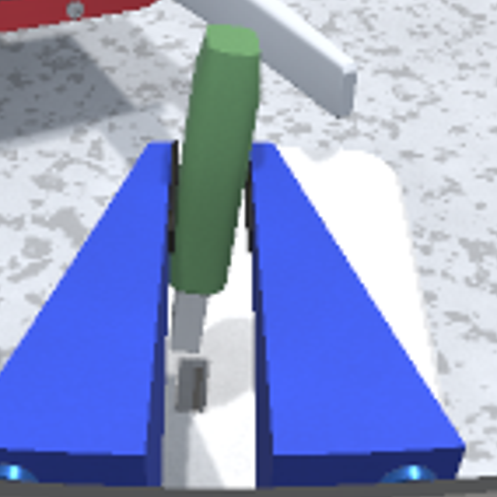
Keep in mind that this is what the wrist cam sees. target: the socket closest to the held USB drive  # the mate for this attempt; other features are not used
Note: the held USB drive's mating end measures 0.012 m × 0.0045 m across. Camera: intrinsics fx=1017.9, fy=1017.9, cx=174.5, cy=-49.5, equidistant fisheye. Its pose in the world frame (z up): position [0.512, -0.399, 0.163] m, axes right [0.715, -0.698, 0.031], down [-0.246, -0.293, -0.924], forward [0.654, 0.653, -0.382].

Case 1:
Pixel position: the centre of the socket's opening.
(192, 384)

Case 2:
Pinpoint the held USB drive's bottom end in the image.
(184, 331)

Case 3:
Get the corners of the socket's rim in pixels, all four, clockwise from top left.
(180, 358), (208, 359), (205, 412), (175, 410)

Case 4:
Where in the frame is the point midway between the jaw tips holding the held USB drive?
(211, 151)

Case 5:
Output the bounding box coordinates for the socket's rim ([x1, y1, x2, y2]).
[175, 358, 208, 412]

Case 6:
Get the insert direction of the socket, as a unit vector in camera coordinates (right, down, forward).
[-0.03, 0.92, 0.38]

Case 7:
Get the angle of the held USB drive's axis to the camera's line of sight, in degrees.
55°

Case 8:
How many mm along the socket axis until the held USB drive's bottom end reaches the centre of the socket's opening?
12 mm

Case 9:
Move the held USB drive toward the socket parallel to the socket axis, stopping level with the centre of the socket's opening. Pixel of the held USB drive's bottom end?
(181, 382)

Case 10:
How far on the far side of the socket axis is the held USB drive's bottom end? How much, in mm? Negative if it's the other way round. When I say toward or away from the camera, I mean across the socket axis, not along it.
0

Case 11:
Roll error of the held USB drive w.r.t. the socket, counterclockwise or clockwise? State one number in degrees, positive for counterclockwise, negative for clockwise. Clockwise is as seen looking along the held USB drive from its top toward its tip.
2

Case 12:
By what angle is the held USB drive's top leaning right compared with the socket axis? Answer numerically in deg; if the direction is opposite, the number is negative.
5

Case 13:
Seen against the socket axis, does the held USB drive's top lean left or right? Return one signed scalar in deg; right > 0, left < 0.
5

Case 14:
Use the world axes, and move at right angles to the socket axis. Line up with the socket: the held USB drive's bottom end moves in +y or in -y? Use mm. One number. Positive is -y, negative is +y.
2

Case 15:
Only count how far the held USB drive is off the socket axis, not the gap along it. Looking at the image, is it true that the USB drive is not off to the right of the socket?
Yes

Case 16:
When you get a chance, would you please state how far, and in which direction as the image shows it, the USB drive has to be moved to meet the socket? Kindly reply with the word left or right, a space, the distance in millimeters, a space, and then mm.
right 2 mm

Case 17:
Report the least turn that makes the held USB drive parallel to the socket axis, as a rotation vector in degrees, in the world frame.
[2, -10, 0]

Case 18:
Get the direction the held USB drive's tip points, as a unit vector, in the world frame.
[-0.18, -0.04, -0.98]

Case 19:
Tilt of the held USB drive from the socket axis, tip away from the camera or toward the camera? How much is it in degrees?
Toward, 9°

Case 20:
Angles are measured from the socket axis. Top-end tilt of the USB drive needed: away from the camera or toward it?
The top end needs tilting 9° toward the camera.

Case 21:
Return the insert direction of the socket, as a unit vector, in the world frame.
[0.00, 0.00, -1.00]
